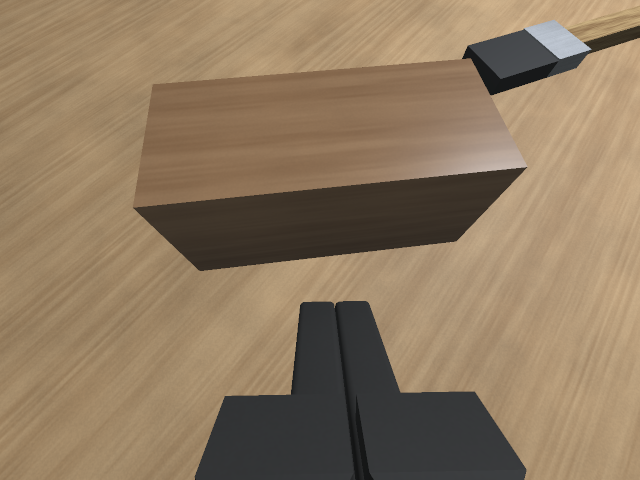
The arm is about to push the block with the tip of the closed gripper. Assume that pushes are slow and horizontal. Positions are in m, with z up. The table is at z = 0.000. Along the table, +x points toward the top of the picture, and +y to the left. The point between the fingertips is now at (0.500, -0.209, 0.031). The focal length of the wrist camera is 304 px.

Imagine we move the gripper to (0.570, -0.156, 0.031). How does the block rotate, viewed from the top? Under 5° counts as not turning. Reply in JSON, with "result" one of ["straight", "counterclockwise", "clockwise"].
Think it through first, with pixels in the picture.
The push goes from (334, 318) to (212, 159).
In the picture, it goes mostly up.
The center of mass is at (324, 173).
The push's line passes left of the center of mass.
Pushing up, left of the center of mass, turns it clockwise.
Answer: {"result": "clockwise"}

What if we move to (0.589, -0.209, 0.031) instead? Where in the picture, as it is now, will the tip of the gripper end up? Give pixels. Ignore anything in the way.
(330, 127)
